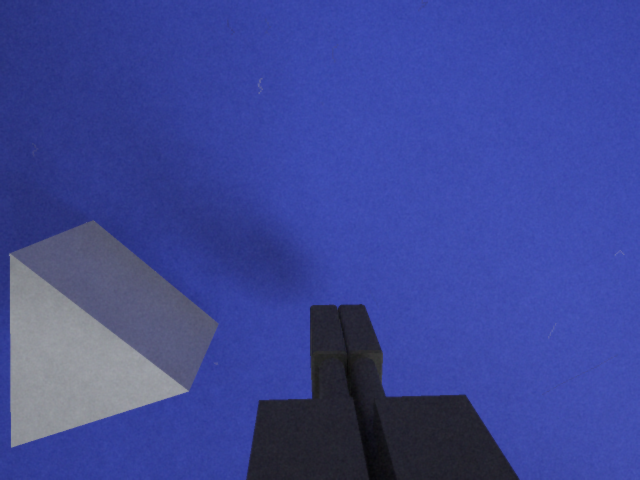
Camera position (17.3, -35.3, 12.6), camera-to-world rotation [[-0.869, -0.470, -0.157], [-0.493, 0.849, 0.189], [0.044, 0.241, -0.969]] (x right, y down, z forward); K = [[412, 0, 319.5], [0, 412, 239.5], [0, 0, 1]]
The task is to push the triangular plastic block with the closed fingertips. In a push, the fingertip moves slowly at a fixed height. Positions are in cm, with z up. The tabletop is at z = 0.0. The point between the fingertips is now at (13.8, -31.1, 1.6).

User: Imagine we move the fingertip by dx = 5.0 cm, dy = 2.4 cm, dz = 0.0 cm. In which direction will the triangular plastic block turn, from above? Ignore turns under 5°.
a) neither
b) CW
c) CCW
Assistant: b
